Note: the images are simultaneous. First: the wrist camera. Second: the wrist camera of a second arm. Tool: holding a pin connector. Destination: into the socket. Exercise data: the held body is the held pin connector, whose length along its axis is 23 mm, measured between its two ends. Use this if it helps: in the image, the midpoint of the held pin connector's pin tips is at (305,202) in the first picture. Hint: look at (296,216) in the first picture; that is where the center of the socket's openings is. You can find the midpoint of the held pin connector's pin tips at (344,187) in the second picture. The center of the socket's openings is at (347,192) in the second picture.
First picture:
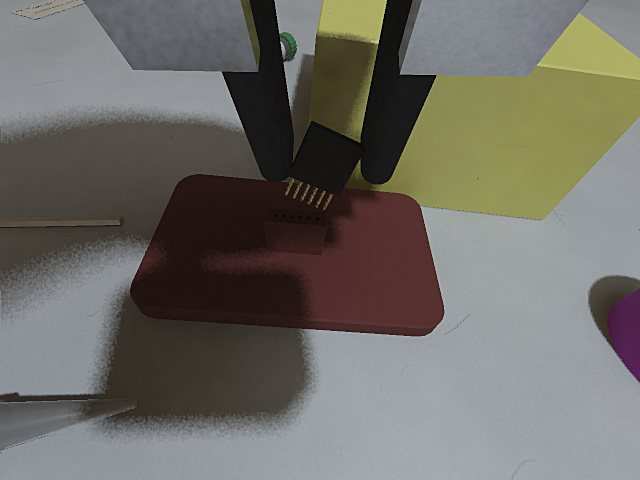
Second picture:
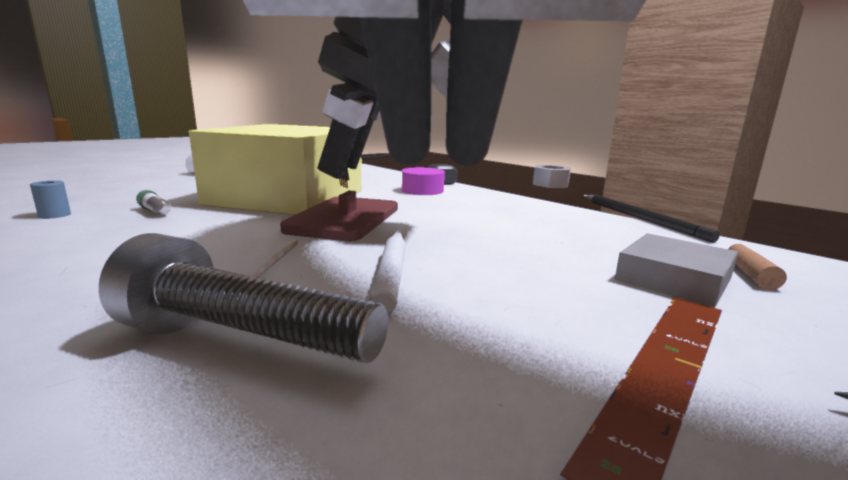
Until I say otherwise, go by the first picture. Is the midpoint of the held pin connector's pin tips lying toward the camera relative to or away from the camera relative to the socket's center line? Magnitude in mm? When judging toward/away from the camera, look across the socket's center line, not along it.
away, 3 mm
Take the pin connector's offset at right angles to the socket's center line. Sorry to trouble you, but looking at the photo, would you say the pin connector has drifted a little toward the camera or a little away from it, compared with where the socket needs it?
away
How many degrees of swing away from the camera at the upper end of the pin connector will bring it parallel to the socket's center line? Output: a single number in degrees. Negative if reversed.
-17
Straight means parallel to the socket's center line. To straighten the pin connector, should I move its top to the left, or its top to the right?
Top to the left
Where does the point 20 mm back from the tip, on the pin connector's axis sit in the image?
(334,143)
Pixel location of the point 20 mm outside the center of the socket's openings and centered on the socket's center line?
(300,165)
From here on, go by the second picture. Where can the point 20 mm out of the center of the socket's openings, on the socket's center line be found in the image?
(346,166)
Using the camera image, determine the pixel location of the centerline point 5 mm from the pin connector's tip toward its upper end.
(343,180)
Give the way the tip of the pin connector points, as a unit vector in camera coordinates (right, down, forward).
[0.17, 0.98, -0.08]
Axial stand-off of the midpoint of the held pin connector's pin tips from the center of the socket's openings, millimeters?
3 mm
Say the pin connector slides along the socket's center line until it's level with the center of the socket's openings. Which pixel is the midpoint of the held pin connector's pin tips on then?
(344,191)
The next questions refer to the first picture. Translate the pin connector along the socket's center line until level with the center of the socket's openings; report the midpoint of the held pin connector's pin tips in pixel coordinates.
(304,209)
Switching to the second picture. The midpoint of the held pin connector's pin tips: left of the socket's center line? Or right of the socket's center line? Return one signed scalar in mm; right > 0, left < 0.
-2
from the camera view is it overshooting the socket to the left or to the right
to the left
